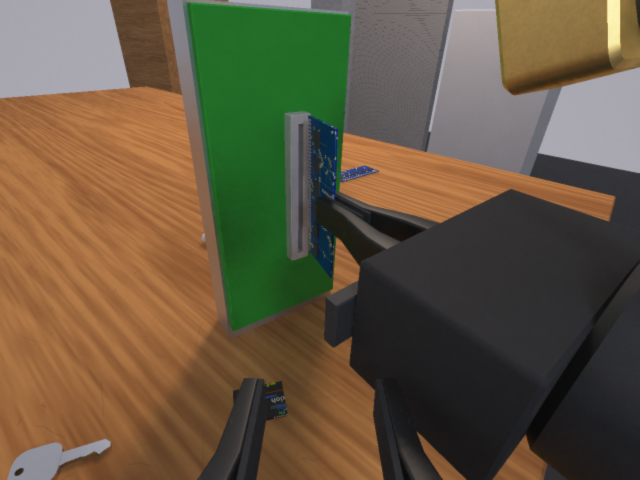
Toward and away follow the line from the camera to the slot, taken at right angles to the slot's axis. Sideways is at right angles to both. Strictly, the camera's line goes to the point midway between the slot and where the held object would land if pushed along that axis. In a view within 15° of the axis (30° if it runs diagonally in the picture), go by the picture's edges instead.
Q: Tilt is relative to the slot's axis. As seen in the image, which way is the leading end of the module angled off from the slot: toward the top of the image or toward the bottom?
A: top
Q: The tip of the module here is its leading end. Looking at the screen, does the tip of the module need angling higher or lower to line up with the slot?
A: Lower
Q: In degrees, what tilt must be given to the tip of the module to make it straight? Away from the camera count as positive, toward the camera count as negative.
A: -10°
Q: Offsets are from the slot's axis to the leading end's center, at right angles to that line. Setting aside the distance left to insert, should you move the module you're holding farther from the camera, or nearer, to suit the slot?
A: Farther
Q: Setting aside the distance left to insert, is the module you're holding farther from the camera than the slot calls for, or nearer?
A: Nearer
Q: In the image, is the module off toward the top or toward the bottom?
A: Top
